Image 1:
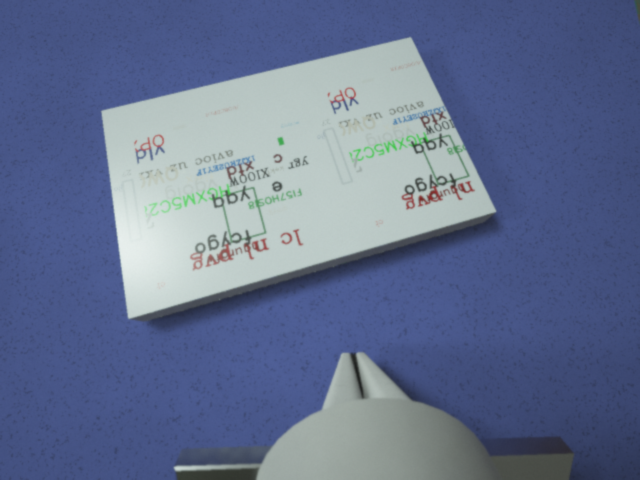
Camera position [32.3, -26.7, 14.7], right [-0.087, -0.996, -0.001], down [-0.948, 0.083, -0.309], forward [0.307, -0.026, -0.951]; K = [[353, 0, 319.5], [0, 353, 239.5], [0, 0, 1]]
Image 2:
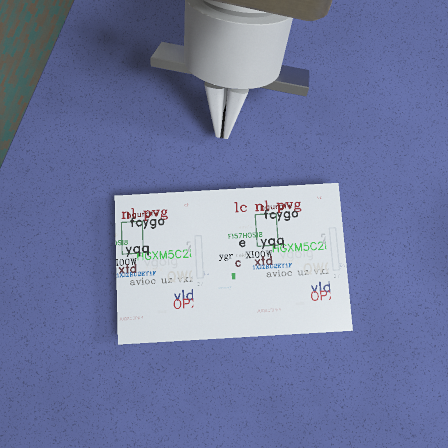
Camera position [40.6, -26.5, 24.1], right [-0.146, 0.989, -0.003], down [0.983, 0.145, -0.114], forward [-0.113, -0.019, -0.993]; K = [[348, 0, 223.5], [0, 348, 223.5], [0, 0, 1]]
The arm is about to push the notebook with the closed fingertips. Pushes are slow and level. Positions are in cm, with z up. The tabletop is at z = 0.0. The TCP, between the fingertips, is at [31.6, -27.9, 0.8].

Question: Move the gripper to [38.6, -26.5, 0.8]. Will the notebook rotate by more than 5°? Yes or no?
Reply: No

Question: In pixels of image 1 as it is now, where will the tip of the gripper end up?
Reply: [301, 199]

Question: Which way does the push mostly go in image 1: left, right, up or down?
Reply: up

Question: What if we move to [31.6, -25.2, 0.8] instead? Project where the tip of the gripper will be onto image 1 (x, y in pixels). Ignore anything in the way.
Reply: [279, 378]
